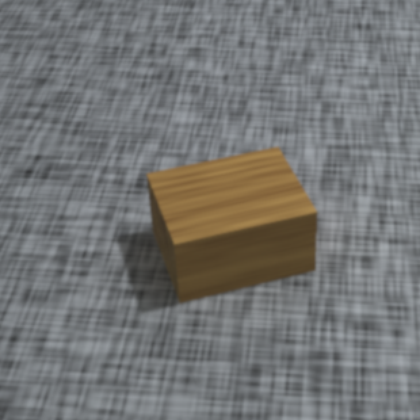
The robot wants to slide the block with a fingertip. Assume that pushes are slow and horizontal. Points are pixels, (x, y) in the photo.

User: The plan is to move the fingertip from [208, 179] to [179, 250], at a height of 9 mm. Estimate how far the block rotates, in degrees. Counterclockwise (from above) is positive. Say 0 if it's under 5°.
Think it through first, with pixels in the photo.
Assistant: In the photo, it goes mostly down.
The center of mass is at [230, 222]. Projected to the push's height, it's at [231, 236].
The push's line passes left of the center of mass.
Pushing down, left of the center of mass, turns it counterclockwise.
Answer: 39
